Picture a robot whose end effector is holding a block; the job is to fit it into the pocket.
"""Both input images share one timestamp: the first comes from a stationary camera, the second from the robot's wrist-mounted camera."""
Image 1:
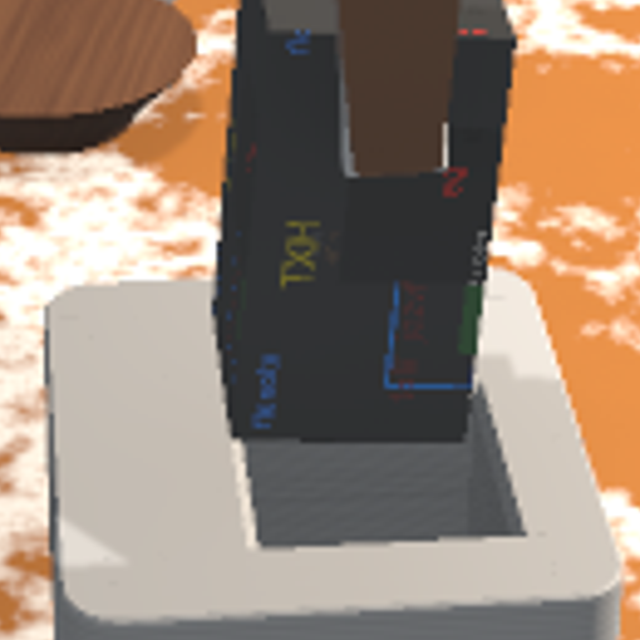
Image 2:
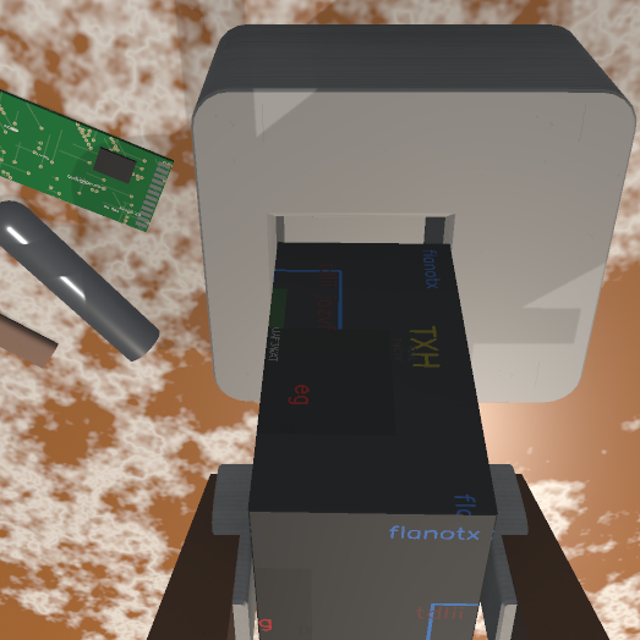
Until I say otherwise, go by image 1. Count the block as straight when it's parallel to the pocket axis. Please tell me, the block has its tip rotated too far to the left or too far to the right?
Too far to the left.

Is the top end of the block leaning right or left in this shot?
Right.

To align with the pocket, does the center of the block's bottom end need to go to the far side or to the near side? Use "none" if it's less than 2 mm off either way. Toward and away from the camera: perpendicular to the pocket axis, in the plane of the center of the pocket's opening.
none

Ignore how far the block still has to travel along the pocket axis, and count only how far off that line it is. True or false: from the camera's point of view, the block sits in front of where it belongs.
True

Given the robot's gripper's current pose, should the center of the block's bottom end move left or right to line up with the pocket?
Right

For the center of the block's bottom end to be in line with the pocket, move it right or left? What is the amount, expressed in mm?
Right, 6.2 mm

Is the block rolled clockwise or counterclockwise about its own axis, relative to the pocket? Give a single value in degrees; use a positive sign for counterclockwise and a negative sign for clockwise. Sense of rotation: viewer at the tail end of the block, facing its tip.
0
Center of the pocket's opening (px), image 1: (370,461)
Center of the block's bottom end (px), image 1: (334,376)
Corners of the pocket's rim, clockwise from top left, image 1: (236,399), (472,387), (512,528), (259,542)
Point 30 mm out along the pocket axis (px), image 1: (373,310)
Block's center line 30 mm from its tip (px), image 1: (351,221)
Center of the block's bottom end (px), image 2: (361,309)
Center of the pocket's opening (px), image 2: (358,292)
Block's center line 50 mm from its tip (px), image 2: (365,472)
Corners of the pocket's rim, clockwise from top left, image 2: (275,220), (446,220), (433,357), (279,356)
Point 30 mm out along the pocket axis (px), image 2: (362,363)
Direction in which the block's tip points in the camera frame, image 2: [0.02, -0.62, 0.79]
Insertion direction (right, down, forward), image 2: [0.01, -0.56, 0.83]
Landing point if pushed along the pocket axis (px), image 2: (358,271)
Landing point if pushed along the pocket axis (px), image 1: (332,464)

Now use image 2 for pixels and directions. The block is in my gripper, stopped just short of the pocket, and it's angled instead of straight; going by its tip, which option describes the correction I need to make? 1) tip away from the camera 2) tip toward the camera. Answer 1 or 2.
1

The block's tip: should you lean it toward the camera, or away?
away
